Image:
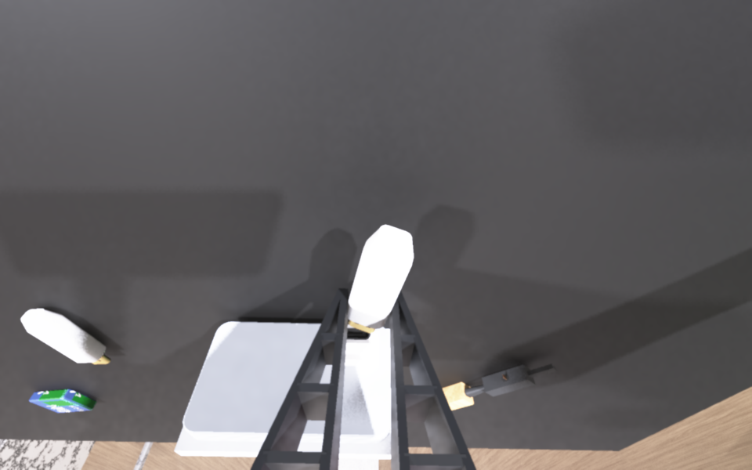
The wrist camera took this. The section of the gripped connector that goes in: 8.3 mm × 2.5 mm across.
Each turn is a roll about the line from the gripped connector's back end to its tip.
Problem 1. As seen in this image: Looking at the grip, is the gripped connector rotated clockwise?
yes
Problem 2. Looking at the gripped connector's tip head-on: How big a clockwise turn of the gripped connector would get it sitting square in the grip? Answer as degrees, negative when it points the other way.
14
